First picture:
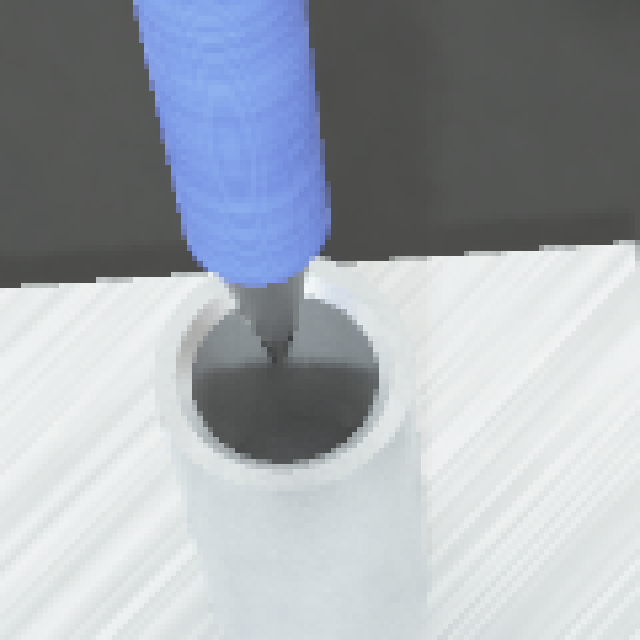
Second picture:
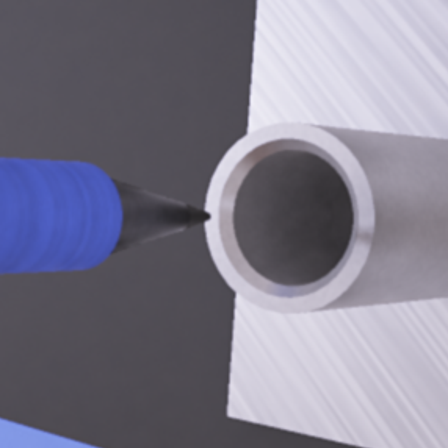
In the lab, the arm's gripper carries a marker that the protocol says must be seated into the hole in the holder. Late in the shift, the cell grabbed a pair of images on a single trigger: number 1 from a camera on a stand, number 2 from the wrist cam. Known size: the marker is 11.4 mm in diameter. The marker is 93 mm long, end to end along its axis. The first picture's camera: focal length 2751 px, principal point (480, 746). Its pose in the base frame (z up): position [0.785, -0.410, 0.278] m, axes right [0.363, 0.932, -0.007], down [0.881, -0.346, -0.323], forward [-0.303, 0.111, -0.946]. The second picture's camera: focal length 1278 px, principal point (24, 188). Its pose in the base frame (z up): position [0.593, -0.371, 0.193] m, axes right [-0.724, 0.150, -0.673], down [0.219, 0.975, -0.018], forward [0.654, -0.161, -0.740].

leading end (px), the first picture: (280, 359)
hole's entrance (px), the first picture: (284, 371)
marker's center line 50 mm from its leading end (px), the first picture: (224, 27)
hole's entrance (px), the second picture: (285, 217)
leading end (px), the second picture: (207, 216)
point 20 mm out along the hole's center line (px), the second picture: (191, 217)
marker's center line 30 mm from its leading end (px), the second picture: (40, 215)
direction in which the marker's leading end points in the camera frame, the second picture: [0.67, 0.02, 0.74]
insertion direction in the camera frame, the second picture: [0.67, 0.02, 0.74]
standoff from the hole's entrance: 10.6 mm
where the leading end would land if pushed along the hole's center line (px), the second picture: (255, 216)
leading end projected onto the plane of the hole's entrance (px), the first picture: (289, 413)
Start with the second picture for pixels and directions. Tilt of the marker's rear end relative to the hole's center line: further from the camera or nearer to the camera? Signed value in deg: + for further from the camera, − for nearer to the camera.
0.0
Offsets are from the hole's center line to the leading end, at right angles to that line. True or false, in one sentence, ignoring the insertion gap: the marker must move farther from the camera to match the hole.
False, it must not move farther from the camera.
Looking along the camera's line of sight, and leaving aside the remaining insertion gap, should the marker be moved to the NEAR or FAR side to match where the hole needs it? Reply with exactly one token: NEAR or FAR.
NEAR
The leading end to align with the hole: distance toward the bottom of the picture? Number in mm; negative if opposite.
0.1
